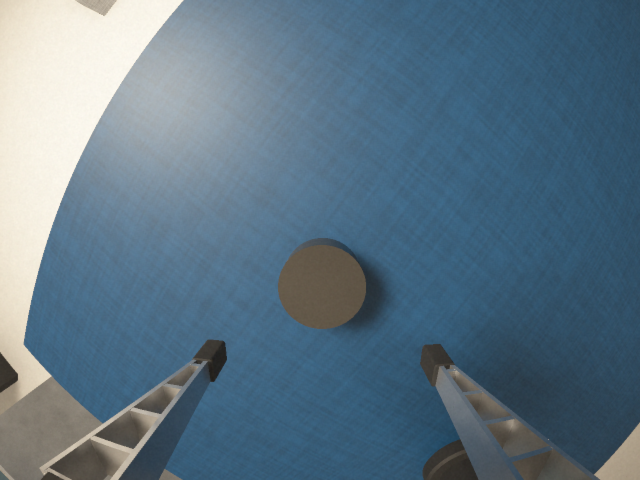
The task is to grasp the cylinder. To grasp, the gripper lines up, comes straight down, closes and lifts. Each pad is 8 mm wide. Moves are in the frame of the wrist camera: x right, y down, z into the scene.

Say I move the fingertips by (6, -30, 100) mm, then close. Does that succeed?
Yes.

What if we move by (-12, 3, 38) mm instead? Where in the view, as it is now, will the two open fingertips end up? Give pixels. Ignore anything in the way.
(224, 331) and (377, 336)

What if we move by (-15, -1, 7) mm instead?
(201, 342) and (385, 350)

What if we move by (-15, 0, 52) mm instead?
(227, 320) and (369, 325)

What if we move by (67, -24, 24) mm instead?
(374, 289) and (520, 286)

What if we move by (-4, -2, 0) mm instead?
(217, 345) and (412, 350)

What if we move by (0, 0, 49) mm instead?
(249, 322) and (394, 325)

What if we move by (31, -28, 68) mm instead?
(304, 272) and (435, 273)

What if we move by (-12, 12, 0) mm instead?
(203, 373) and (392, 381)
